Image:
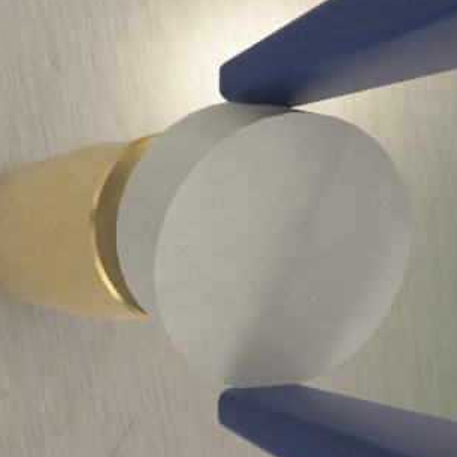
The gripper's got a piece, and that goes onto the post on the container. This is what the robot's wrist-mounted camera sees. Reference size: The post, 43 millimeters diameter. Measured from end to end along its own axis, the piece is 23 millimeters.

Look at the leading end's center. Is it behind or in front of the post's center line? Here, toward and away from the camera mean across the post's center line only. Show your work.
Leading end at [234, 226], post at [180, 228]
Gap along the axis ≈ 18.9 mm
Pushed straight on, it lands at [186, 228]
Its miss has a component of 5.5 px away from the viewer
Scale that way ≈ 3.87 px/mm
Offset = 5.5 / 3.87 = 1.4 mm
Answer: Behind
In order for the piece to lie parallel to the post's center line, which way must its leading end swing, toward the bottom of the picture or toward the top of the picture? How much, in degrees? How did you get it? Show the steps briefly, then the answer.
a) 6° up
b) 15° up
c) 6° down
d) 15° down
Leading end at [234, 226]
20 mm back along its center line: [282, 254]
If it were straight, that would be at [300, 223]
The difference has a component of 30.0 px toward the bottom of the picture
At about 5.73 px/mm, that's 30.0 / 5.73 = 5.2 mm
Its back end leans asin(5.2 / 20) = 15° that way, so its leading end points toward the top of the picture
Answer: d
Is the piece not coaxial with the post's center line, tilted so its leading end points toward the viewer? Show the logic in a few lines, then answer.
Leading end at [234, 226]
20 mm back along its center line: [282, 254]
If it were straight, that would be at [300, 223]
The difference has a component of 14.9 px toward the viewer
At about 4.48 px/mm, that's 14.9 / 4.48 = 3.3 mm
Its back end leans asin(3.3 / 20) = 9° that way, so its leading end points away from the viewer
Answer: No
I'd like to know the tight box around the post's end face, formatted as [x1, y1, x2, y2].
[94, 135, 255, 321]
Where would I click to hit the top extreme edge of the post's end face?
[176, 134]
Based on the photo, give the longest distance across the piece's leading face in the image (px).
248
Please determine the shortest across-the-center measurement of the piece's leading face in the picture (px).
215
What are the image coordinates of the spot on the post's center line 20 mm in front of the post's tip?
[232, 226]
